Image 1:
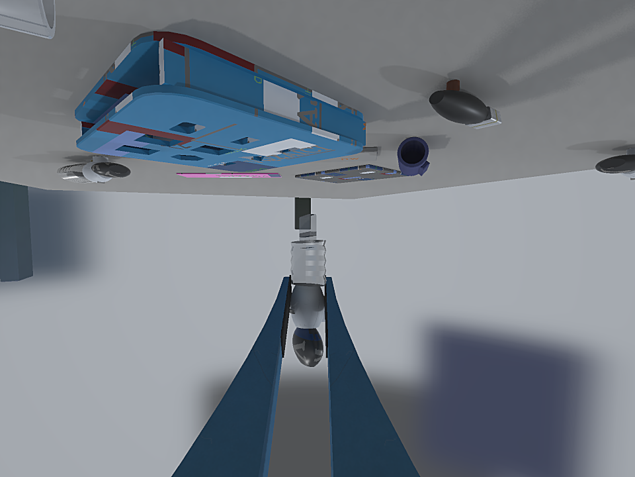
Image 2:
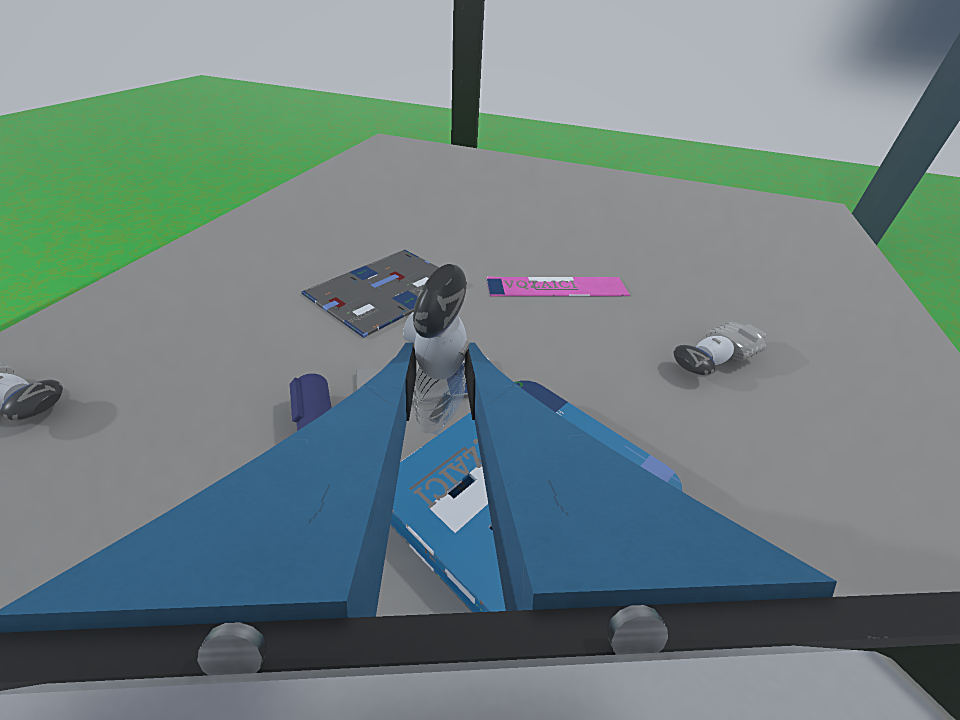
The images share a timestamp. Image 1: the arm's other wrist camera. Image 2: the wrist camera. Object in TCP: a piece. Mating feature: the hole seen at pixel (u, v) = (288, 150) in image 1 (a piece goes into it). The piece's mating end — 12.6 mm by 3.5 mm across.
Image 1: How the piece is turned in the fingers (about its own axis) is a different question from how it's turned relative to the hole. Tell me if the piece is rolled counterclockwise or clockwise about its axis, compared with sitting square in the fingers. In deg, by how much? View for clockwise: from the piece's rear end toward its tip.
Clockwise, 27°
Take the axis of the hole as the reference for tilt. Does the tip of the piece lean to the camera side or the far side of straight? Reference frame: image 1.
It leans to the far side, by 8°.
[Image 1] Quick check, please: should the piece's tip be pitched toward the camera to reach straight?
Yes
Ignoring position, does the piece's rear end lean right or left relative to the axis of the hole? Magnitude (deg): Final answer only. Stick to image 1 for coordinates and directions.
0°
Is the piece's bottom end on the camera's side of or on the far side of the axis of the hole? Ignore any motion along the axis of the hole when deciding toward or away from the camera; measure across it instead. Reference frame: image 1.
Far side
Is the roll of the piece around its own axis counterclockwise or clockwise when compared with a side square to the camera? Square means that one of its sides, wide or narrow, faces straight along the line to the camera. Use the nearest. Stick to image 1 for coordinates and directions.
Clockwise
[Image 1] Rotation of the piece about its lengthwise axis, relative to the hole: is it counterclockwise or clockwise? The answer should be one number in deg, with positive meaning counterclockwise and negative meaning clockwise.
20
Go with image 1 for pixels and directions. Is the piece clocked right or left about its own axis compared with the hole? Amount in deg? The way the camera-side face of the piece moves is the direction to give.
Left, 20°
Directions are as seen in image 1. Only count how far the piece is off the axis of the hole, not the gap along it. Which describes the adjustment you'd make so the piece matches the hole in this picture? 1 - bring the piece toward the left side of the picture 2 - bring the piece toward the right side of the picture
1
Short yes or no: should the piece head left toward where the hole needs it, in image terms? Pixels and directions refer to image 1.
Yes
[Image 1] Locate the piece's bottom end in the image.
(307, 215)
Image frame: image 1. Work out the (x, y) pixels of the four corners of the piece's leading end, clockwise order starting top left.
(299, 217), (309, 213), (316, 214), (305, 217)
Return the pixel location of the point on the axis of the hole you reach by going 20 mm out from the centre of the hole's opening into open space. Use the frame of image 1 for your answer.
(288, 194)
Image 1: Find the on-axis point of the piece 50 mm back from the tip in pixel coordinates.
(307, 318)
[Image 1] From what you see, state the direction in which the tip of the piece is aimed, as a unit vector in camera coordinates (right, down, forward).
[0.00, -1.00, 0.07]
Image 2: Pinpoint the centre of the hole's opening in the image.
(461, 485)
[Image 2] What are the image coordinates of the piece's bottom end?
(441, 422)
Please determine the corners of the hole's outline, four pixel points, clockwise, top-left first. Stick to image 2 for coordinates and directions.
(446, 491), (469, 472), (477, 479), (453, 498)
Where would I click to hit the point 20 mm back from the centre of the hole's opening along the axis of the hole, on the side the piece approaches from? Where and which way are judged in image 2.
(463, 455)
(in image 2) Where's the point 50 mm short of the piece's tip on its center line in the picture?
(440, 331)
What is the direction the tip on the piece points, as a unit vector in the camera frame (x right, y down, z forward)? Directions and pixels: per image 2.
[-0.05, 0.66, 0.75]
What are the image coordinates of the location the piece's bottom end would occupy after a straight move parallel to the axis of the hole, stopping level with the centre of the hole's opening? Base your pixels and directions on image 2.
(440, 468)
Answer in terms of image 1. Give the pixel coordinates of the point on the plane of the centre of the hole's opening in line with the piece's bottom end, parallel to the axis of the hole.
(307, 154)
